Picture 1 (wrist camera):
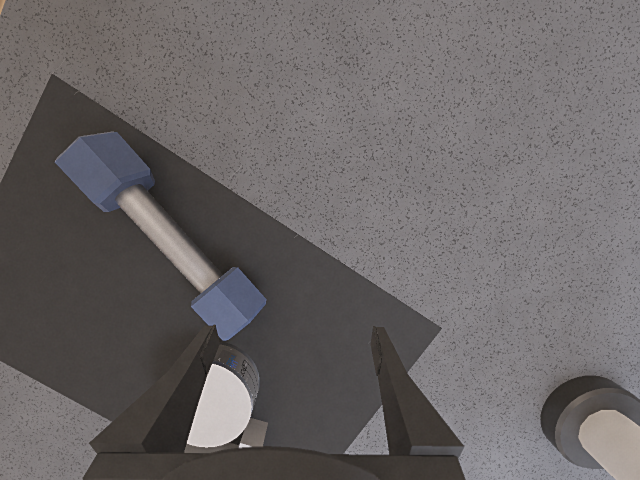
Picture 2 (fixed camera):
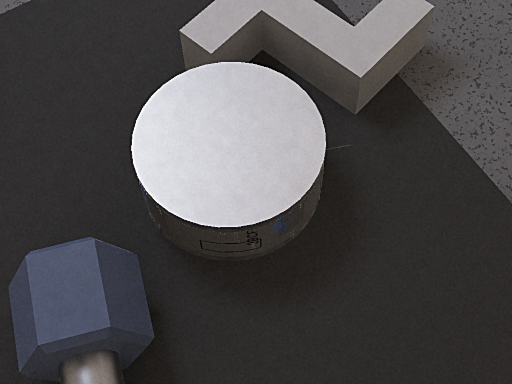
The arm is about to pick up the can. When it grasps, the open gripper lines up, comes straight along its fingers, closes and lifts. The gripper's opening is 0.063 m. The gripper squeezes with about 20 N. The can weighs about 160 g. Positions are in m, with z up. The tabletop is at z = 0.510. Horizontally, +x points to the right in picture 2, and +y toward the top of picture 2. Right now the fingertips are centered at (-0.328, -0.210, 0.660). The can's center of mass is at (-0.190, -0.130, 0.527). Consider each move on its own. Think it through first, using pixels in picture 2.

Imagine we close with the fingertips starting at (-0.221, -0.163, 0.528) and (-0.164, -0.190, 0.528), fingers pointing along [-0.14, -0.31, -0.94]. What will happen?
Open fingertips: (157, 225) and (289, 281)
Their height above the table: 0.018 m
Way in: a finger hits the can at (163, 185).
Answer: A finger hits the can on the way in.

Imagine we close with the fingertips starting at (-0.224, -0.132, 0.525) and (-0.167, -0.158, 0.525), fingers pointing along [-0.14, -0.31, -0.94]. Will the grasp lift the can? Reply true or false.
Open fingertips: (156, 166) and (281, 216)
Their height above the table: 0.015 m
Way in: a finger hits the can at (162, 121).
Answer: false
